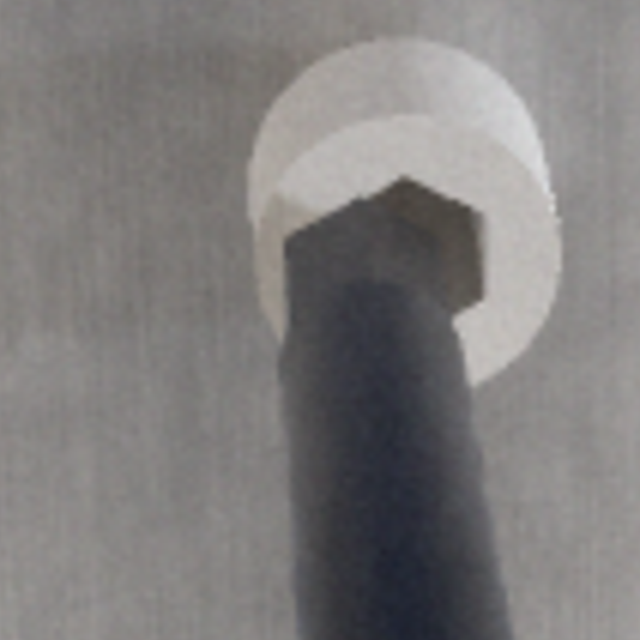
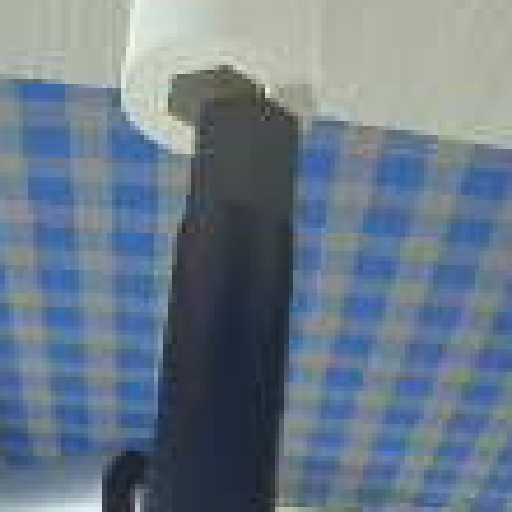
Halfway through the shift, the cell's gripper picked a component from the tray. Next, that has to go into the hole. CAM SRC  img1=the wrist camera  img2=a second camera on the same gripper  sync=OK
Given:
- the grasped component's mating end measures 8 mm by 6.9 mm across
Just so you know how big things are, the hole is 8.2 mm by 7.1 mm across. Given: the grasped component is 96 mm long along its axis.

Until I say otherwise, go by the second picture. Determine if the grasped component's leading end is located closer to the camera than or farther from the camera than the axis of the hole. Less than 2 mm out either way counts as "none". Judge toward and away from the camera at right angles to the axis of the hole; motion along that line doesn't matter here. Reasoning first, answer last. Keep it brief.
The second picture: tip at [247, 122], hole at [218, 101]
The first picture: tip at [360, 273], hole at [407, 259]
Let g be the gap along the axis, d the offset away from the second picture's camera, and s the offset to the right in the second picture
s ≈ 2.2 mm
In the second picture it looks 1.2 mm out along the axis: 0.78 g + 0.63 d - 0.01 s = 1.2
In the first picture it looks 0.3 mm out along the axis: 0.38 g - 0.93 d - 0.01 s = 0.3
Solving: g = 1.4 mm, d = 0.2 mm
Final answer: none
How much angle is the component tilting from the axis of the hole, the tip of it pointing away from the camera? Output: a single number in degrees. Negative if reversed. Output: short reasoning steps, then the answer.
If it were straight, the component would be seen about 52° from end-on
It's seen about 51° from end-on
Its back end leans 52 - 51 = 1° closer to the camera, so its tip points farther from the camera
Final answer: +1
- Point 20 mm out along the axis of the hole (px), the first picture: [430, 443]
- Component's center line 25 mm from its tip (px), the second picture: [217, 434]
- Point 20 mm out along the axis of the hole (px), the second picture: [194, 343]
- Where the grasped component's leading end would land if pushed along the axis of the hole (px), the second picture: [248, 106]
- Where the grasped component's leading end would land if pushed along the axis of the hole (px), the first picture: [358, 261]
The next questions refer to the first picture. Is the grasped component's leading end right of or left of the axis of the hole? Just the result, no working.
Left
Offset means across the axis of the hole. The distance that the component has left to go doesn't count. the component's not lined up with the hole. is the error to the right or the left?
to the left
